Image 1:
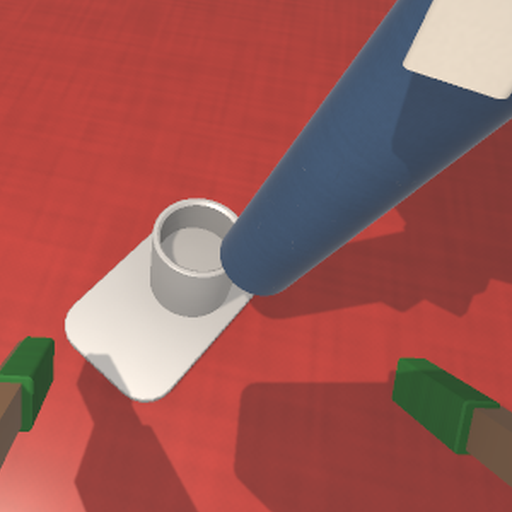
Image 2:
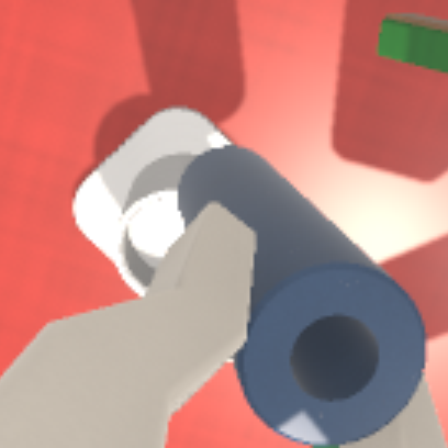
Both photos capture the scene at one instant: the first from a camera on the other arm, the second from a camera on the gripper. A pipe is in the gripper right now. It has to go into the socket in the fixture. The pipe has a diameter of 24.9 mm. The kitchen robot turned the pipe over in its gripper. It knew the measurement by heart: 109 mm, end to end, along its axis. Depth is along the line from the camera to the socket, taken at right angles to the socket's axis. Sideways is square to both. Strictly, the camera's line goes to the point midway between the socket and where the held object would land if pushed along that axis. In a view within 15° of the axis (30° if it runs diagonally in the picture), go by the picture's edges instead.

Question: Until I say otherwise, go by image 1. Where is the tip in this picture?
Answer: [258, 258]

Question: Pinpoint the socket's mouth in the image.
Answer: [199, 235]

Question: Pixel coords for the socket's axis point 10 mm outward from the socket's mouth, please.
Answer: [203, 217]

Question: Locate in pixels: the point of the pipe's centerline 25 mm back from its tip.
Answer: [295, 220]

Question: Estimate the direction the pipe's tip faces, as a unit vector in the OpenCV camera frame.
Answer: [-0.15, 0.37, 0.91]

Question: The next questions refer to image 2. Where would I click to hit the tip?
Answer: [229, 196]

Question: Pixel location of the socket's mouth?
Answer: [176, 250]

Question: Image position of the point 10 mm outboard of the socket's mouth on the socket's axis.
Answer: [173, 265]

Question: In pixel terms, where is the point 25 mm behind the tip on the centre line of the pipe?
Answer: [243, 218]

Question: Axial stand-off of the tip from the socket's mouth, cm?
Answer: 0.5 cm

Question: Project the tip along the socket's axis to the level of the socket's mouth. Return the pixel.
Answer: [229, 189]

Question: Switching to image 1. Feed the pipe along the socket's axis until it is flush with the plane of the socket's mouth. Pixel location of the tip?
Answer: [254, 266]

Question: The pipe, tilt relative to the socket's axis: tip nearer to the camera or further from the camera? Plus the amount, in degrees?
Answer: 4° further

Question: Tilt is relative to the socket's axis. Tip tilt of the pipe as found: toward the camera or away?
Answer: As found, the tip is tilted 4° away from the camera.

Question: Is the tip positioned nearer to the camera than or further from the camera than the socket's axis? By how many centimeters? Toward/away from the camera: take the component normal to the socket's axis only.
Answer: 0.5 cm nearer

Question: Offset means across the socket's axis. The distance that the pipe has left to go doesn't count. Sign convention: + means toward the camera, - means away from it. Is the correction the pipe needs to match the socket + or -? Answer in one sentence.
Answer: The correction is -.

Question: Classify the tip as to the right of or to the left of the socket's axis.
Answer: Right

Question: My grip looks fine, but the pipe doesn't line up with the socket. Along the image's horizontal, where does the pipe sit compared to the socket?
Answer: To the right of it.

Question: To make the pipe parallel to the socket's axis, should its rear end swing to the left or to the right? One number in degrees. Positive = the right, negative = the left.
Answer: -10

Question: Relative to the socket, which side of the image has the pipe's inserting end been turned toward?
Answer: Left
